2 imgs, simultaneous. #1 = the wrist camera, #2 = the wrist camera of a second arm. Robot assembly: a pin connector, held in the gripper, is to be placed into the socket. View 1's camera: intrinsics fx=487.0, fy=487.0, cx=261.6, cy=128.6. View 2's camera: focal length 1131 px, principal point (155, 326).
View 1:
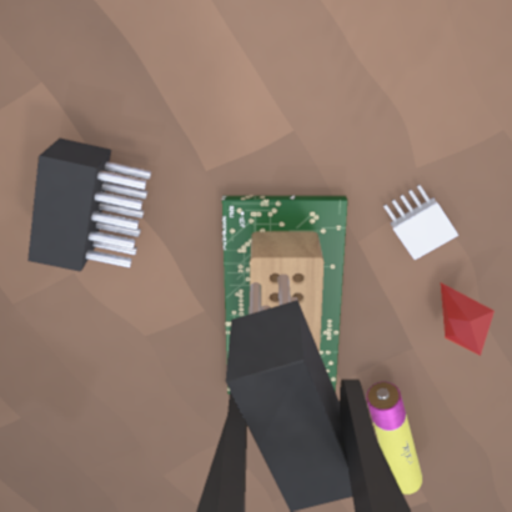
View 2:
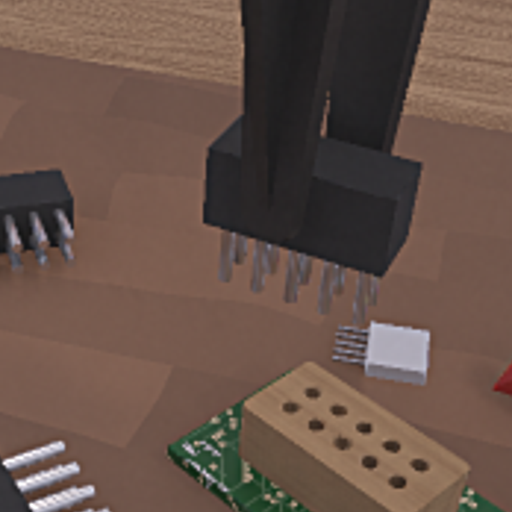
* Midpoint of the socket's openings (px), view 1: (286, 317)
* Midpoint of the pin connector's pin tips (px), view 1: (288, 327)
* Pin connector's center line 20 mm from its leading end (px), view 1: (292, 385)
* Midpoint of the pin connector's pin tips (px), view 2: (296, 290)
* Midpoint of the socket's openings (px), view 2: (353, 434)
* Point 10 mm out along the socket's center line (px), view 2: (359, 402)
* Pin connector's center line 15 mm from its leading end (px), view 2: (304, 234)
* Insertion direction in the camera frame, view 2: [-0.03, 0.79, 0.62]
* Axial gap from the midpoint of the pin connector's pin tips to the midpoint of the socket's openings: 30 mm
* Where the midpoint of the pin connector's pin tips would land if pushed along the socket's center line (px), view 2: (283, 389)
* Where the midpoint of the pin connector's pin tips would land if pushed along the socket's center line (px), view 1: (284, 265)

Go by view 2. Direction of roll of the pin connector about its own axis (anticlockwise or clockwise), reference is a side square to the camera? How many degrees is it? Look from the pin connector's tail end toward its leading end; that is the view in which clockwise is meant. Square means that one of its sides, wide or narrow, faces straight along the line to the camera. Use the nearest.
18° clockwise

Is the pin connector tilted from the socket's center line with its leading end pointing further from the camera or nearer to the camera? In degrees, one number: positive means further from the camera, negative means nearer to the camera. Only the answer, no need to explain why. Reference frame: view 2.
0

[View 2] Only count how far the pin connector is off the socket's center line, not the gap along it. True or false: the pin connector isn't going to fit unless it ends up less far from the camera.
True

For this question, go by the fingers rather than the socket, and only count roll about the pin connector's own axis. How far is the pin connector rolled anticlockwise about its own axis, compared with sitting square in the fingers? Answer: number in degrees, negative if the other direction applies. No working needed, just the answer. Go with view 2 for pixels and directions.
20

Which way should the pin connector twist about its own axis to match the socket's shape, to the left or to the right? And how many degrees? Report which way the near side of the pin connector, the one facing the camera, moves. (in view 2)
20° left

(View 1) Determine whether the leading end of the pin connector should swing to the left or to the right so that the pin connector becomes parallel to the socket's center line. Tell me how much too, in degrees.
0°
